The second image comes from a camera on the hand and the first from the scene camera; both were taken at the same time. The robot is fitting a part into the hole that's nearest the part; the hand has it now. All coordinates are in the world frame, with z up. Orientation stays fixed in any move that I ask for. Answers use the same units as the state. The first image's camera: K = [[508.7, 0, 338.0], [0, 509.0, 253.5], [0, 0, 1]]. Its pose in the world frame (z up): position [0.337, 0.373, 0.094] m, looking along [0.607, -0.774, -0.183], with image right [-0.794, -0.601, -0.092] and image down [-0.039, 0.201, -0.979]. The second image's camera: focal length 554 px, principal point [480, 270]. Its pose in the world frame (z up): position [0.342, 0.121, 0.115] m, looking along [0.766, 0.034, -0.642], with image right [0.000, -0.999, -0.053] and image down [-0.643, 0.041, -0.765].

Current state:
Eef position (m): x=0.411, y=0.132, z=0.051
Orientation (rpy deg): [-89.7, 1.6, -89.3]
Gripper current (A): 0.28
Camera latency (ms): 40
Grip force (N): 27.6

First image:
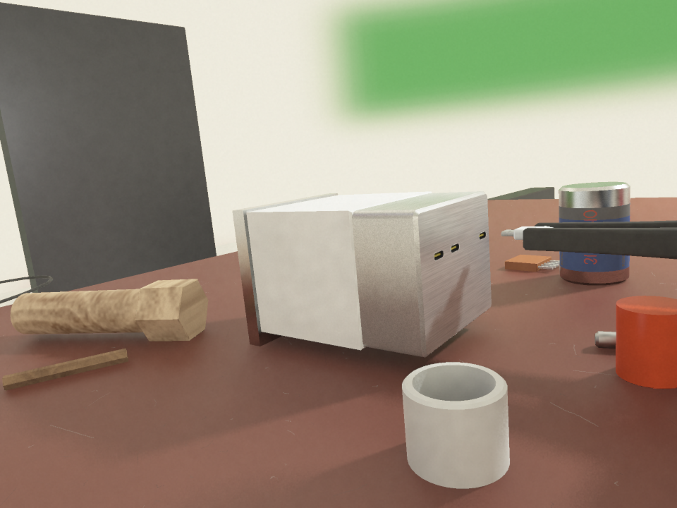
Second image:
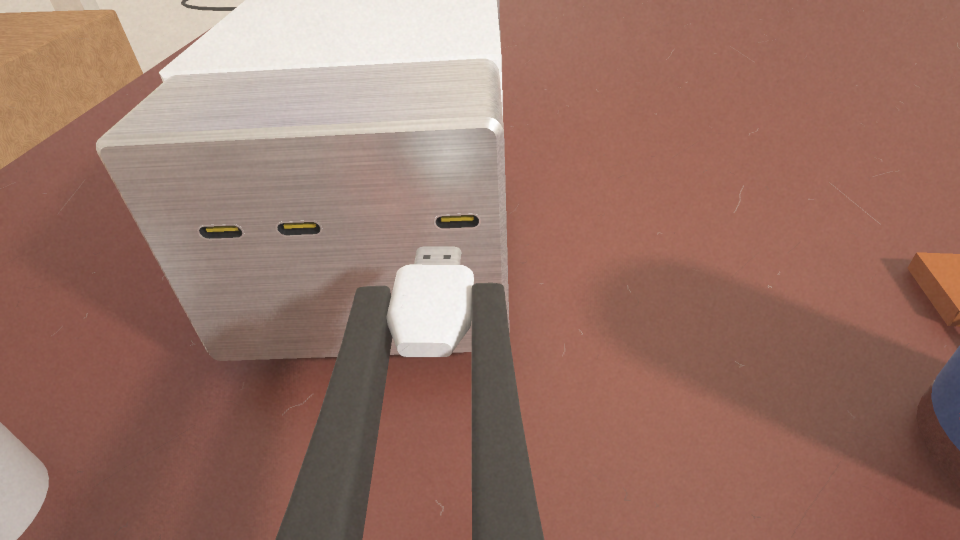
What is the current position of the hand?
x=0.411, y=0.132, z=0.051
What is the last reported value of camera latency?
40 ms
